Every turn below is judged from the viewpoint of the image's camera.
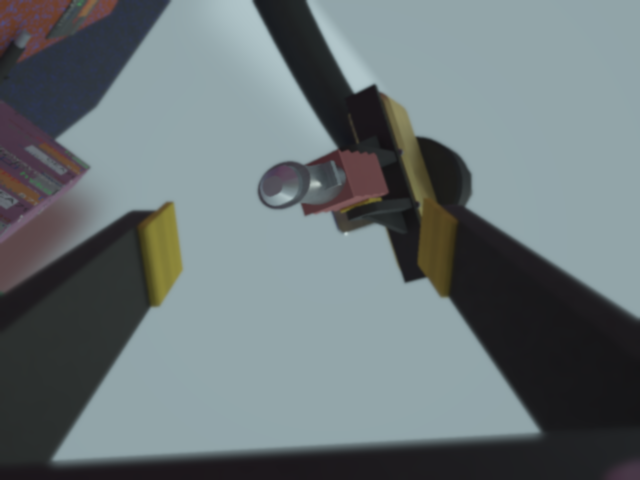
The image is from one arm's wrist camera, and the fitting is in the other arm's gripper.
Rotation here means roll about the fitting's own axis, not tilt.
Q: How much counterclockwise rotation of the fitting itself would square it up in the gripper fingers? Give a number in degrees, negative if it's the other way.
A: 0
